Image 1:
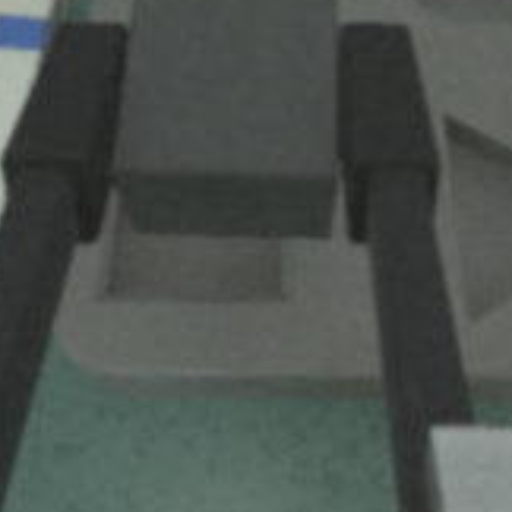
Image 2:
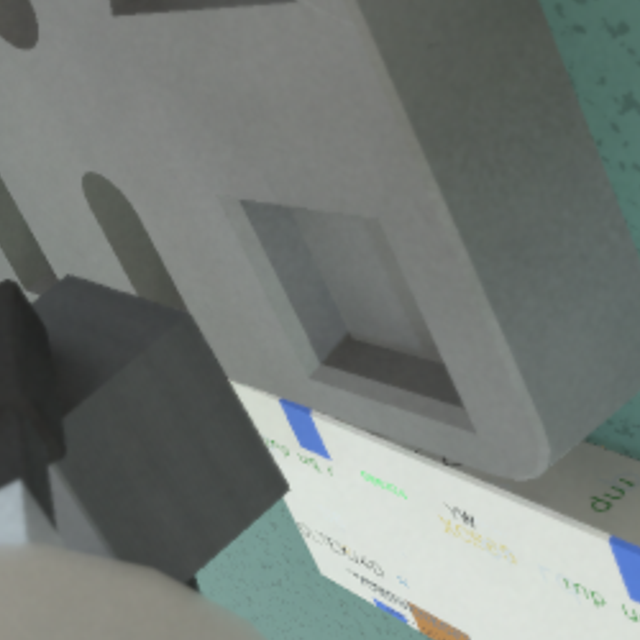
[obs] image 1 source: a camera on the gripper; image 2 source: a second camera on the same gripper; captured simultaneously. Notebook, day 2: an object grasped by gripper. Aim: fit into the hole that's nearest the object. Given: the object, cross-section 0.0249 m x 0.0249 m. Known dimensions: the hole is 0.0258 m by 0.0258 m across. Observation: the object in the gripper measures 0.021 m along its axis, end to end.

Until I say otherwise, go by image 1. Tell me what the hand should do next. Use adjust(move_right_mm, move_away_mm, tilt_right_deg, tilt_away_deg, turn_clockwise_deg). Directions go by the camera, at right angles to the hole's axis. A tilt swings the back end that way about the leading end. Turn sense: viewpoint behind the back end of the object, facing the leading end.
adjust(-5.8, 0.0, 3, 0, -2)
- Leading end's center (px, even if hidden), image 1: (238, 148)
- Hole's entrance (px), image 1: (199, 208)
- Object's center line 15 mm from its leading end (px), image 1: (233, 97)
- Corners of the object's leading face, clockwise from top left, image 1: (158, 68), (327, 73), (326, 237), (138, 232)
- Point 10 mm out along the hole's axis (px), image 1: (197, 183)
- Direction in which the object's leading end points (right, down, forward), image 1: [0.00, 0.52, 0.85]
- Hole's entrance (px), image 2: (338, 307)
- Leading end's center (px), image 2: (176, 375)
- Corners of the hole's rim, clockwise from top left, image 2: (228, 206), (372, 229), (460, 419), (311, 371)
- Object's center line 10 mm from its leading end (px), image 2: (110, 430)
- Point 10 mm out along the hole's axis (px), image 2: (275, 357)
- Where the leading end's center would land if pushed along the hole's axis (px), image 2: (316, 266)
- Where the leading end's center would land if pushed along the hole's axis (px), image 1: (237, 206)
